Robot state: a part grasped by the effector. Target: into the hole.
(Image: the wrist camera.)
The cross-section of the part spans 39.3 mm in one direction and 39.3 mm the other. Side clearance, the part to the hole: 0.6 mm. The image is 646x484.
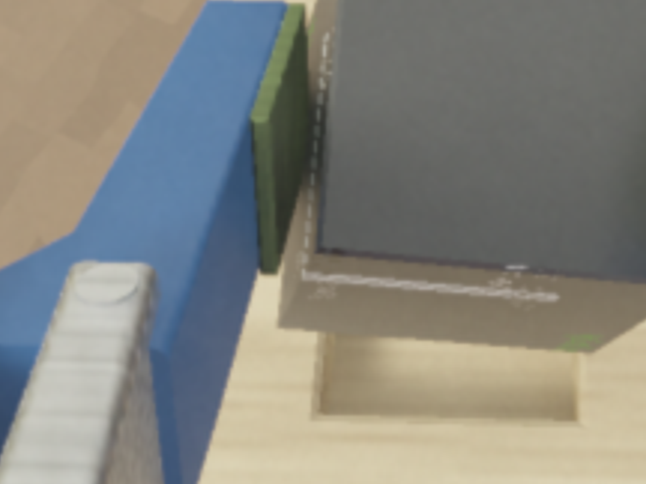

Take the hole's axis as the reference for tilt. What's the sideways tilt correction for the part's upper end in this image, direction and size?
Left, 14°
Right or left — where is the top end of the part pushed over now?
It is pushed over to the right.
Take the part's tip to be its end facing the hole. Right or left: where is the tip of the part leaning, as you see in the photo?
left
